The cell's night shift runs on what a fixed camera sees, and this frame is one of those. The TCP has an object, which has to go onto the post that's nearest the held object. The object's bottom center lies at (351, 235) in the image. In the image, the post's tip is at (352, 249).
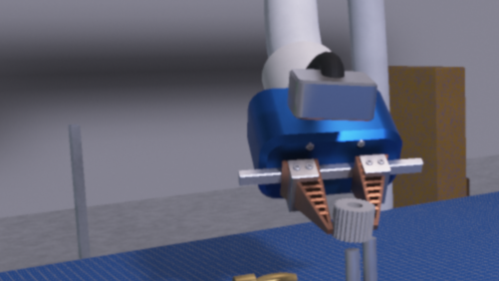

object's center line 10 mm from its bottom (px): (353, 220)
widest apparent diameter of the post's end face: 15 px
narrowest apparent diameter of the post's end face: 4 px
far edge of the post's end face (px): (352, 247)
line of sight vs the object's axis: 69 degrees
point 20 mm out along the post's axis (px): (351, 218)
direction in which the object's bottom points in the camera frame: [-0.13, 0.96, 0.26]
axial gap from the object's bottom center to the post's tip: 9 mm
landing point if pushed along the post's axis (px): (351, 249)
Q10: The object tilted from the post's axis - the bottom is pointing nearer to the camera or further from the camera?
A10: further
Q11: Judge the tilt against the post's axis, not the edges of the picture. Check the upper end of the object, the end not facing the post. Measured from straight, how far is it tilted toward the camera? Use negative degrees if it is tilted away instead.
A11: 8°
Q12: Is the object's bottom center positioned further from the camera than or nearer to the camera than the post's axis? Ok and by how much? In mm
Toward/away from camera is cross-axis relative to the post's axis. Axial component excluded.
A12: Unclear from this view: somewhere between 8 mm nearer and 3 mm further. A closer look or another angle would help.
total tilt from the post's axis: 11 degrees
